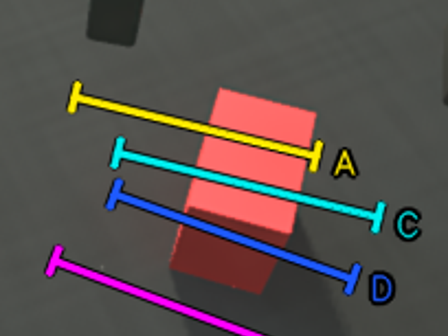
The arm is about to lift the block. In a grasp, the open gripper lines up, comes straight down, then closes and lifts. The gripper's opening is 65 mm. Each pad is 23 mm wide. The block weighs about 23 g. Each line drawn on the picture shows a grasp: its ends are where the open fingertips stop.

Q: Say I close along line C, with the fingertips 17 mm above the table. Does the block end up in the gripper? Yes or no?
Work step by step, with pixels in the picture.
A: Open fingertips: (117, 152) and (378, 217)
Way in: clear.
The fingers overlap it by 15 mm from their tips.
Width at the pads: 23 mm
Once gripped, the pads press on it head-on.
Weight: about 23 g
Center of mass: (240, 192), 2 mm horizontally from the middle of where it's gripped
The pads can hold that.
Answer: Yes
